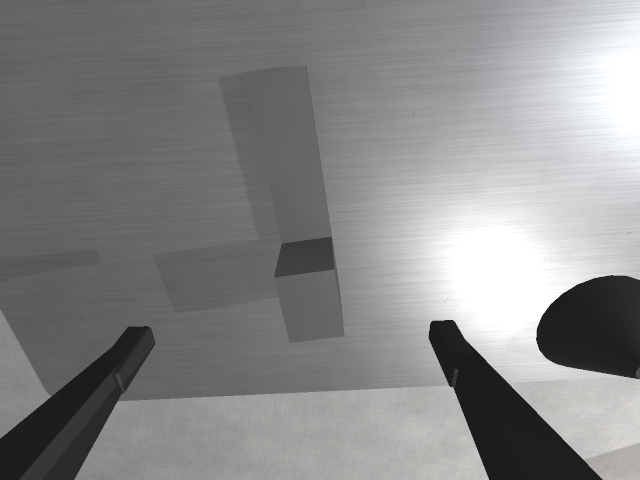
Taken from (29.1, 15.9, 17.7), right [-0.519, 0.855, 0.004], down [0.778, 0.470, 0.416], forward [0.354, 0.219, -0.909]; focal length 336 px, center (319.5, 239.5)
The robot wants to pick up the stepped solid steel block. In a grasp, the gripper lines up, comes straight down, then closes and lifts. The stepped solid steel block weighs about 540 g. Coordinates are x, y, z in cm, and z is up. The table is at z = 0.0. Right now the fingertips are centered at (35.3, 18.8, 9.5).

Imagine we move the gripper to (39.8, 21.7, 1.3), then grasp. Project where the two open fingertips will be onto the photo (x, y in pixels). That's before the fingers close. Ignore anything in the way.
(238, 313) and (379, 310)

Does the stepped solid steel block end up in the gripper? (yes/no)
no

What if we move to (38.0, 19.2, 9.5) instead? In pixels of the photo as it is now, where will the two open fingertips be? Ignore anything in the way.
(140, 394) and (389, 390)

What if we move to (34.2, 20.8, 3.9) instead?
(260, 253) and (443, 249)

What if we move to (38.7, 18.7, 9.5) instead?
(119, 400) and (366, 395)

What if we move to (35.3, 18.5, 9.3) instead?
(150, 327) and (421, 321)

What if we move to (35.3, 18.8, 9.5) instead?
(157, 334) and (432, 328)

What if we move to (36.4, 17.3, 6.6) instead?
(143, 287) and (360, 282)

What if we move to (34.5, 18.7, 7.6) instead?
(184, 280) and (425, 275)

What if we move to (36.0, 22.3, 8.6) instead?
(254, 371) and (487, 367)
